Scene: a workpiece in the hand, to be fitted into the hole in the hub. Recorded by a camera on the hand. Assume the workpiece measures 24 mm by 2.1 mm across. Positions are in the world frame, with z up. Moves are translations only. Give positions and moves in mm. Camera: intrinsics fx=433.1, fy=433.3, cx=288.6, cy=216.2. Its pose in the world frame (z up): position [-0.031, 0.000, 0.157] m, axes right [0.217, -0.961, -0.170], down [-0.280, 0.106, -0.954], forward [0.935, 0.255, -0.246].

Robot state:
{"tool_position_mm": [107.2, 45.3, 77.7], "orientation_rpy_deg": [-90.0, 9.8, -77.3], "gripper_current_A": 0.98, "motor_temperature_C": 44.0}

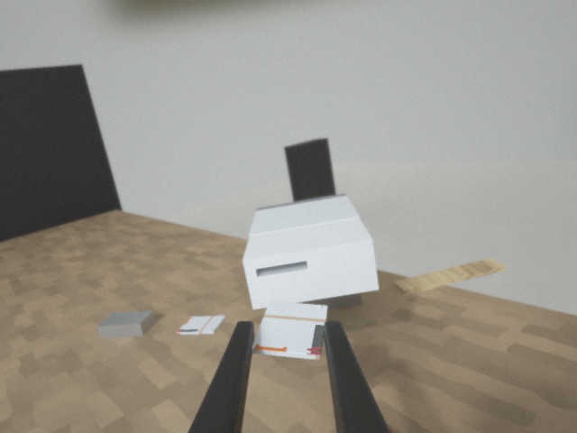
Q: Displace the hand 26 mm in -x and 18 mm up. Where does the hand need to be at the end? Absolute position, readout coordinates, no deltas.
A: [81.2, 45.3, 95.7]
